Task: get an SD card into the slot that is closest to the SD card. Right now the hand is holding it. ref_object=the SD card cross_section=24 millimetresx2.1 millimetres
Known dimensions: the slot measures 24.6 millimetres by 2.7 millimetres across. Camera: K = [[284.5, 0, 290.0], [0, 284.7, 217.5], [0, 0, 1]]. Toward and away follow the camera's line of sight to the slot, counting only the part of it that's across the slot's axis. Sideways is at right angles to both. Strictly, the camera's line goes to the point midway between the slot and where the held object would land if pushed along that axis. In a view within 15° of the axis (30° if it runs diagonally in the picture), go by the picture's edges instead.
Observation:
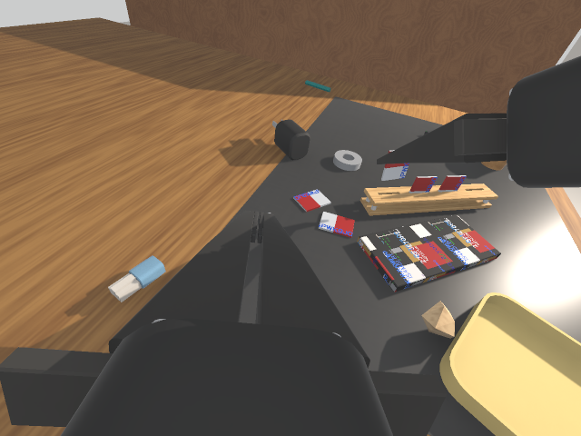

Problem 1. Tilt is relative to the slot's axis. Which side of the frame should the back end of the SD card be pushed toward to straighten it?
Right
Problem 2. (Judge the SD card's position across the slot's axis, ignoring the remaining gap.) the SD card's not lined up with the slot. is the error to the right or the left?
to the left
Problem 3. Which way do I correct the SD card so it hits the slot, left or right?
right
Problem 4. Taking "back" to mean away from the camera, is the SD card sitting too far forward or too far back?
too far forward
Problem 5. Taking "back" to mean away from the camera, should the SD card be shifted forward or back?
back
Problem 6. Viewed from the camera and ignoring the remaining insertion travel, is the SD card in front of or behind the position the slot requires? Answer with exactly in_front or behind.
in_front
